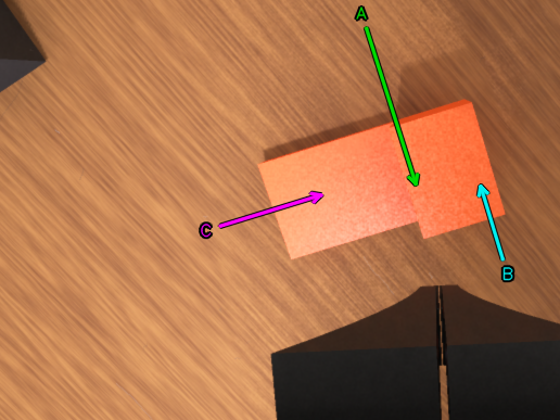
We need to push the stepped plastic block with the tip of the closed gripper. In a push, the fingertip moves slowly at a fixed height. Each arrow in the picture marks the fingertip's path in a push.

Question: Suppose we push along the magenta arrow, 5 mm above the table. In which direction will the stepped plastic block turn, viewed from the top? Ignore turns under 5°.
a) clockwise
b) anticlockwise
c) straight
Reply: c
